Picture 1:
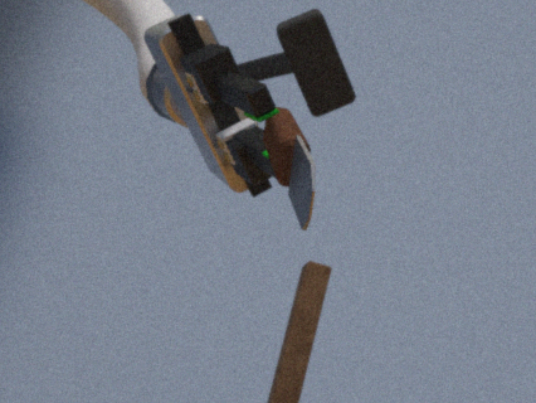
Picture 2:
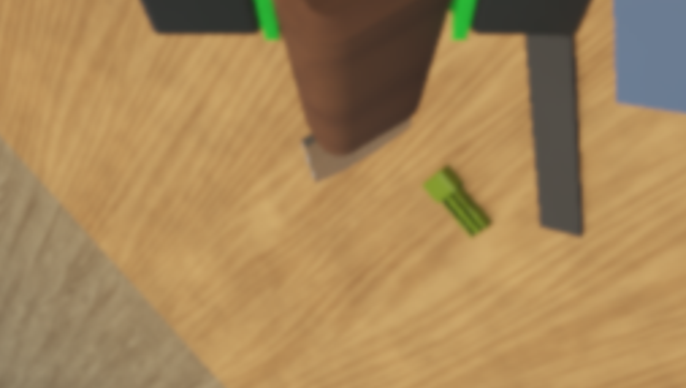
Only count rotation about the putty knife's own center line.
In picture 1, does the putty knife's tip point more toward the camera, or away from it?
Toward

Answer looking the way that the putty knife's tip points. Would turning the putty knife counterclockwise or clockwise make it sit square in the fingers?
Clockwise
